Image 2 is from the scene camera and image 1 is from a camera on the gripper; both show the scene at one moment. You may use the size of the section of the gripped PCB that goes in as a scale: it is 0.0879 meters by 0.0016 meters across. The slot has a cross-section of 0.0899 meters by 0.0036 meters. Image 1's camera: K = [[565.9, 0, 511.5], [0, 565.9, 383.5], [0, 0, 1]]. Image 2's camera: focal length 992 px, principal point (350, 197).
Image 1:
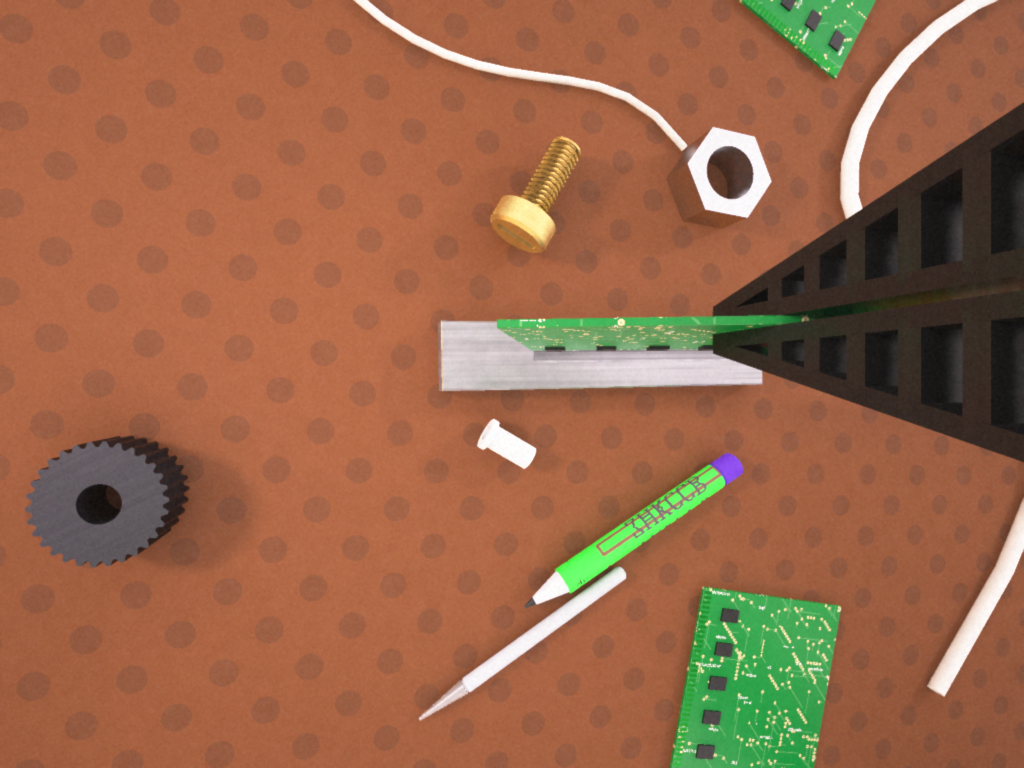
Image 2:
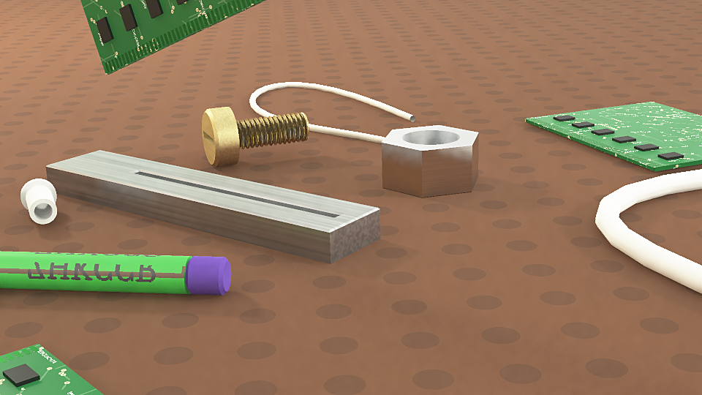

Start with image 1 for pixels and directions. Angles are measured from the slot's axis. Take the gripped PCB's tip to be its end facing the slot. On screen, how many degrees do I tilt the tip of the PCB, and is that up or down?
3°, up
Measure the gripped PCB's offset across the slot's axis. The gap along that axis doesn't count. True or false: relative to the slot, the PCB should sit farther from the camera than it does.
True
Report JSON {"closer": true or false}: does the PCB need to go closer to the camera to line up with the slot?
{"closer": false}
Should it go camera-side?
No.
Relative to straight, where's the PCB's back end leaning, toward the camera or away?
It's leaning toward the camera.
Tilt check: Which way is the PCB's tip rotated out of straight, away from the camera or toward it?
The tip is rotated 21° away from the camera.
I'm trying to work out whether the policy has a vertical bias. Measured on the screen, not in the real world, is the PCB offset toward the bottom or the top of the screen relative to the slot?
Top
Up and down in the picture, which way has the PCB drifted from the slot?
Up
